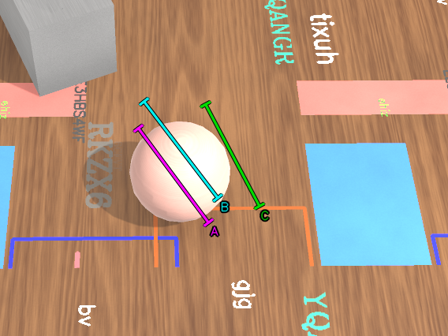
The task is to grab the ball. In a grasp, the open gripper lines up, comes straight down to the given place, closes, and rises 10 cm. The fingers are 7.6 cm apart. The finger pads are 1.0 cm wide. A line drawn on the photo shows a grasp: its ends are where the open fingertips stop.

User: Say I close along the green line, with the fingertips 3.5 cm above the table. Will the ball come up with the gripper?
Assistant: No.
